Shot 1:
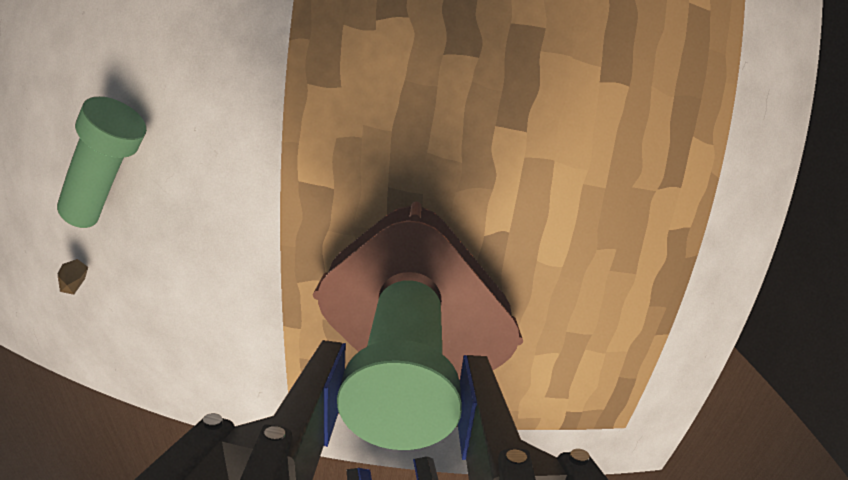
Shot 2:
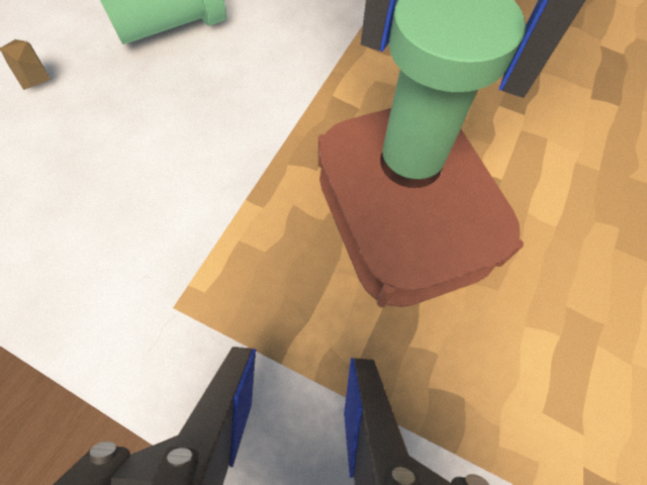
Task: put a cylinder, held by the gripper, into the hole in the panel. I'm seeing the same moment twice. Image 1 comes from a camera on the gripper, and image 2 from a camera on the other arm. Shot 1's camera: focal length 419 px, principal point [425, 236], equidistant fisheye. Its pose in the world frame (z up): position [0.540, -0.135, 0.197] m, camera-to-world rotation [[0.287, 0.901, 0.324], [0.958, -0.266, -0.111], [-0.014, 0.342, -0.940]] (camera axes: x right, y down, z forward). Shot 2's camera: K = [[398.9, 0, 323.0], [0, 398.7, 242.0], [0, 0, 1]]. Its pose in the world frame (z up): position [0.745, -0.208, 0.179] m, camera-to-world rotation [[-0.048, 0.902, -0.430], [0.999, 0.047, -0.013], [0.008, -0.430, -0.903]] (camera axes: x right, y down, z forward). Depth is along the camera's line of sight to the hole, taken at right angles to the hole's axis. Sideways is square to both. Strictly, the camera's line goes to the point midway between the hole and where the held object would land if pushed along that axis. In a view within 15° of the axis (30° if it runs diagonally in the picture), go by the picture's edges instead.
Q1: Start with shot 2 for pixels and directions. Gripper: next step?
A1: It's lined up and straight, so slide it straight in.
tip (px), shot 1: [409, 309]
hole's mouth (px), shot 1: [409, 300]
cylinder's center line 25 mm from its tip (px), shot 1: [405, 339]
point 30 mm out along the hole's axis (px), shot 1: [406, 336]
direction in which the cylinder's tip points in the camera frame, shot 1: [0.02, -0.34, 0.94]
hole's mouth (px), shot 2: [411, 161]
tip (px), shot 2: [414, 152]
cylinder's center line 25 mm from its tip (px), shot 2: [427, 112]
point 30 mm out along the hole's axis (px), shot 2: [426, 116]
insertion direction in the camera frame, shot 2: [-0.01, 0.43, 0.90]
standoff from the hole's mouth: 7.2 mm
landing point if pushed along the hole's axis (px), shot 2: [411, 162]
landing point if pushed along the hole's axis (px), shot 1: [409, 301]
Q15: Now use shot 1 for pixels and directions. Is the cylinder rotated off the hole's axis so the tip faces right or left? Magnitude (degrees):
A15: 0.2° right
